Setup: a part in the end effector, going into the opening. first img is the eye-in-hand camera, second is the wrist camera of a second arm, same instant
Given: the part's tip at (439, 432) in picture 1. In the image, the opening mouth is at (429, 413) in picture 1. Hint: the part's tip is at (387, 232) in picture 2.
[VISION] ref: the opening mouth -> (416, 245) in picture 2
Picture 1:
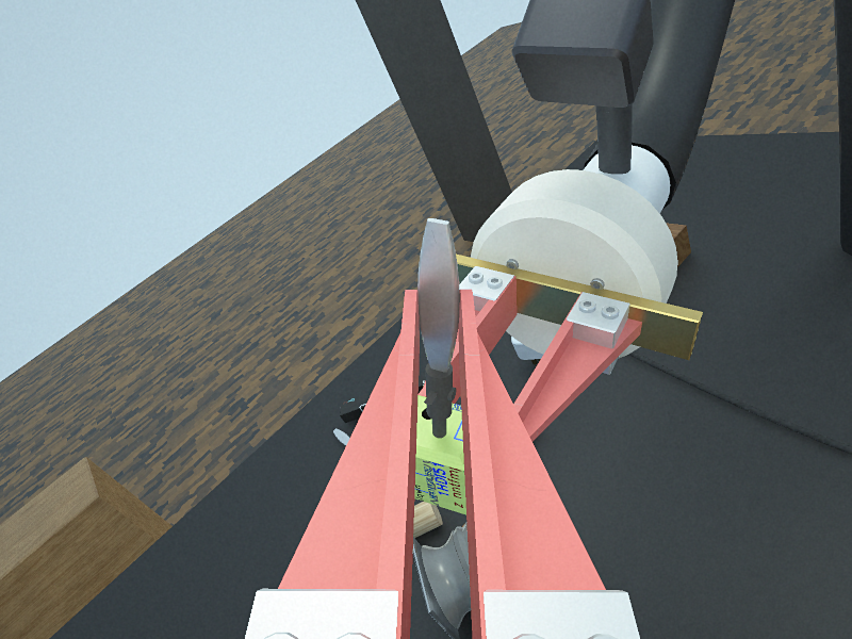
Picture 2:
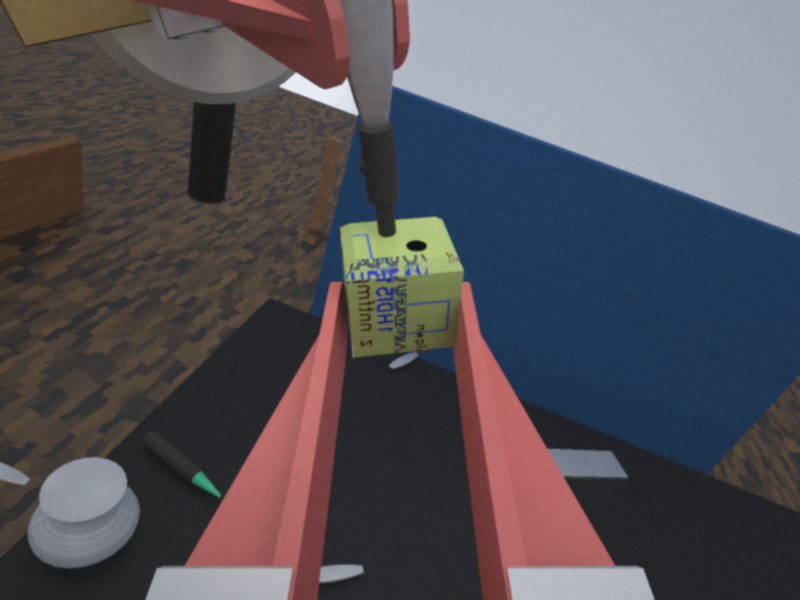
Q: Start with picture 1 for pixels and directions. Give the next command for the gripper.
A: Swing the part's back end 5 degrees to the left, pivoting on its tip. Move the part 1.9 mm to the left and 7.6 mm further from the camera. Then push it straight in.
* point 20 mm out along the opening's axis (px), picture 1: (420, 362)
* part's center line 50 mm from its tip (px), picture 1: (438, 281)
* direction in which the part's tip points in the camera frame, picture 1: [0.02, 0.78, 0.63]
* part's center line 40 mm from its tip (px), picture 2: (365, 33)
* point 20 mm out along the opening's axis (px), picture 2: (419, 155)
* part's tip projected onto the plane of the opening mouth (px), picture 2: (387, 233)
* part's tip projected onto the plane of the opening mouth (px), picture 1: (439, 433)
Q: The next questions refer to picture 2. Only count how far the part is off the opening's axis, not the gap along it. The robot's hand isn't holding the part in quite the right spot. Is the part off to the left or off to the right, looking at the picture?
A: It's off to the left.
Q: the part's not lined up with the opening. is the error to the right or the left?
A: to the left
